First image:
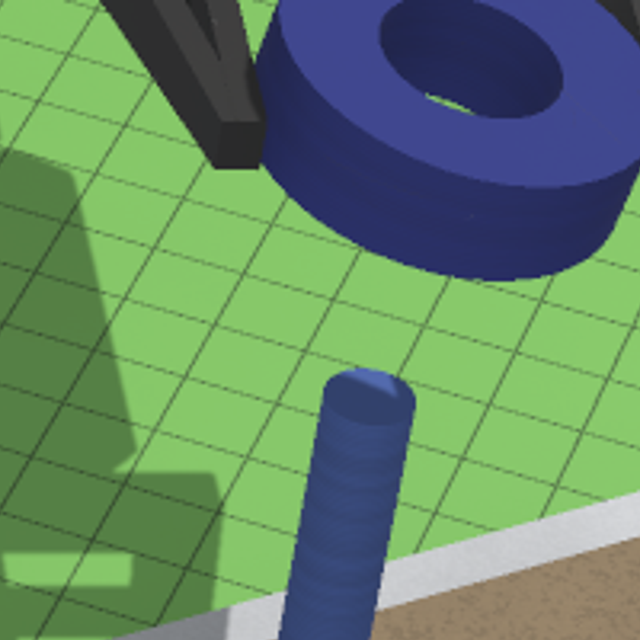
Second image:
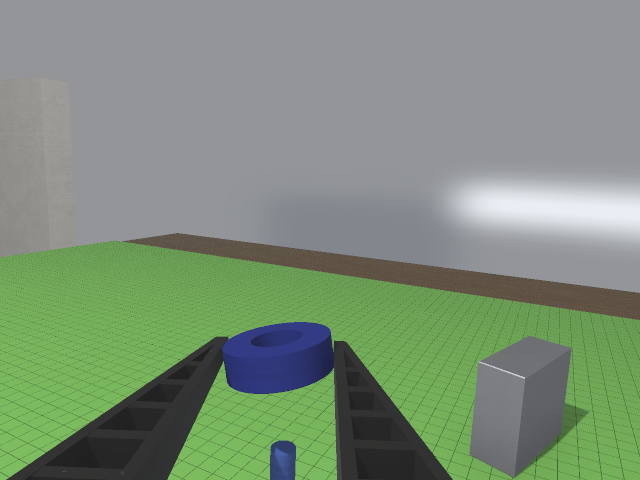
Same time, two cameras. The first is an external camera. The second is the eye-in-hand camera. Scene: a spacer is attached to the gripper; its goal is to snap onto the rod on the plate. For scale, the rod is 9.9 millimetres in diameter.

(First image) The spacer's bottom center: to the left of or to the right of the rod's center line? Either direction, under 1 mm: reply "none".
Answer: right

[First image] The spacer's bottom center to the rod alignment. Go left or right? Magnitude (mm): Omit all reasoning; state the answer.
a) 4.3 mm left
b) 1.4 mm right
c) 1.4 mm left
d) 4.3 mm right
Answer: c

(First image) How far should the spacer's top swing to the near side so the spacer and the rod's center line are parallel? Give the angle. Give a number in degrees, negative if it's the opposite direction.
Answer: -1

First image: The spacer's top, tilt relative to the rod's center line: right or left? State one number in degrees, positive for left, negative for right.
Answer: -10

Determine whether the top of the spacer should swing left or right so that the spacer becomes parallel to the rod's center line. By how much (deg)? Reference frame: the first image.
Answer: 10 degrees left

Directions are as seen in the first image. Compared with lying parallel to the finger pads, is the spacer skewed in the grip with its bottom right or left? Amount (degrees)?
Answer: 9 degrees left
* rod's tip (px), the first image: (370, 396)
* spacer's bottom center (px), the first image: (430, 152)
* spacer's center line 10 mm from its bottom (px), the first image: (462, 76)
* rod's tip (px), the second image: (283, 447)
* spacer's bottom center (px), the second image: (281, 370)
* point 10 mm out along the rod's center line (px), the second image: (283, 423)
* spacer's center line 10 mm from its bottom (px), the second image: (277, 344)
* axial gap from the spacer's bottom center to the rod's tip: 31.6 mm
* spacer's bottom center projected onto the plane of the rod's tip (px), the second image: (279, 447)
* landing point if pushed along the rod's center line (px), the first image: (383, 396)

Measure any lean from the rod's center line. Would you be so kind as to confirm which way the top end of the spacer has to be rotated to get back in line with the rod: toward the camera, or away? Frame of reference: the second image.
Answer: Toward

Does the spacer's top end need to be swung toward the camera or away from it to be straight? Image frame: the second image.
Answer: The top end needs to be swung toward the camera.
